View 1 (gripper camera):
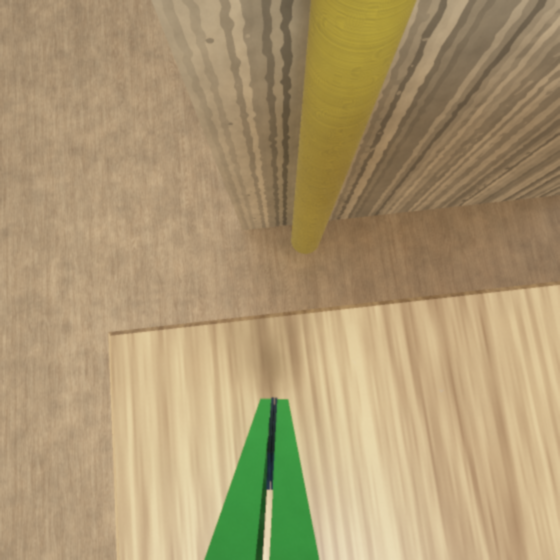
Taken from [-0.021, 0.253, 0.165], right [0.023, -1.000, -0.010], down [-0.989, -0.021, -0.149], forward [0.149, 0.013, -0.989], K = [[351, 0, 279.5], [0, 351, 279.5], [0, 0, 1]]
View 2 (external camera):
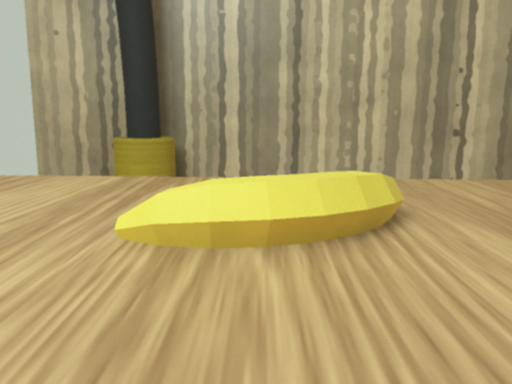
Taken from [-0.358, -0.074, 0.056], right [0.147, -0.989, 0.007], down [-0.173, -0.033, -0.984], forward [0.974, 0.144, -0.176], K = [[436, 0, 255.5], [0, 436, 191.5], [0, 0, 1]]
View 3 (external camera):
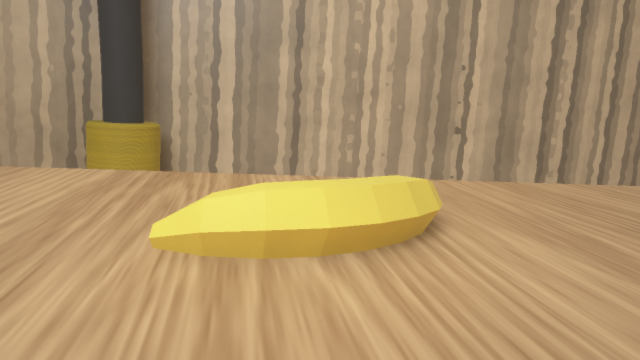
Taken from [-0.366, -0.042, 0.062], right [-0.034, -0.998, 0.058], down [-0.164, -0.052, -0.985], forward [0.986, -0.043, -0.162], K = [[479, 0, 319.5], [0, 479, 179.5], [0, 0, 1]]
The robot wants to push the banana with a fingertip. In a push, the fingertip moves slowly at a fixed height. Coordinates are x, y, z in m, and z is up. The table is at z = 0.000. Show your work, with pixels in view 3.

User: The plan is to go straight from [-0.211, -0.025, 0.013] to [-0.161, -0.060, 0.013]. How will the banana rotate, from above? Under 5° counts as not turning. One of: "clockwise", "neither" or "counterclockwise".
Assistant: Center of mass: [345, 212]
Path: [244, 245] to [338, 215]
The line of the push goes through the center of mass.
The fingertip meets that side 50° from head-on, so it slides along it, and the force ends up left of the center of mass.
That turns it clockwise.
Answer: clockwise
